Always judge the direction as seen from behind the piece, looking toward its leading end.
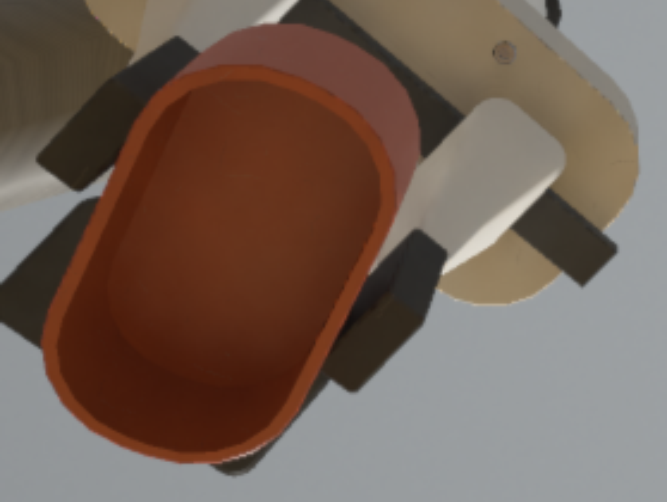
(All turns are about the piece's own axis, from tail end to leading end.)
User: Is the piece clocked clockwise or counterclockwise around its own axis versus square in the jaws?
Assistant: Clockwise
